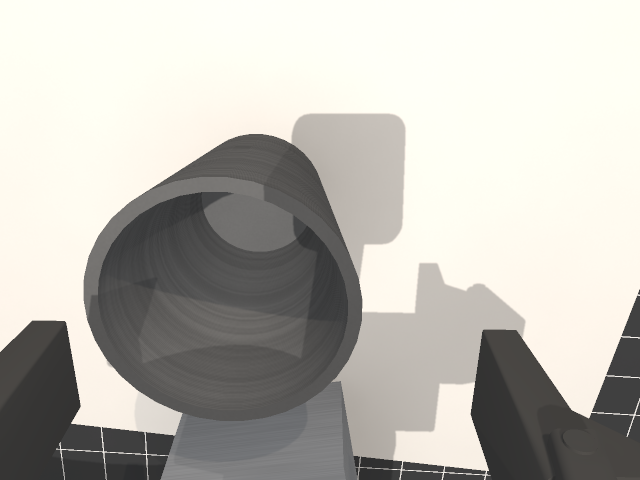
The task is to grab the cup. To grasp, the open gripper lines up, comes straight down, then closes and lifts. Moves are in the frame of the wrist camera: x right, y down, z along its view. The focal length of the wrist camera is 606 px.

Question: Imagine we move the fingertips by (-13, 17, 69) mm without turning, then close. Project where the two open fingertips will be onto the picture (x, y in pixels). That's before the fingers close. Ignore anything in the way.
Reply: (123, 374) and (378, 379)

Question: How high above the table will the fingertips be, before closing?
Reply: 55 mm

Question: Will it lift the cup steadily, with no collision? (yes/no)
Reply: no

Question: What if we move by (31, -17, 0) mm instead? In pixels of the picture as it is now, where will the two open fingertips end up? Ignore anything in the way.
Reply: (231, 279) and (634, 287)

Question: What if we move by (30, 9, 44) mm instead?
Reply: (251, 365) and (546, 371)

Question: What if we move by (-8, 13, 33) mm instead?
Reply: (93, 389) and (409, 396)

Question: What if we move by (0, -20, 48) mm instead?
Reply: (143, 259) and (431, 265)

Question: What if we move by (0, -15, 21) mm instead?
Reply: (110, 282) and (453, 289)

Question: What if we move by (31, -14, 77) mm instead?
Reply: (265, 275) and (511, 279)

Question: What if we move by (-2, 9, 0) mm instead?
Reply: (63, 410) and (466, 418)

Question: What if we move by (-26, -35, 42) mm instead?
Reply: (41, 201) and (339, 207)
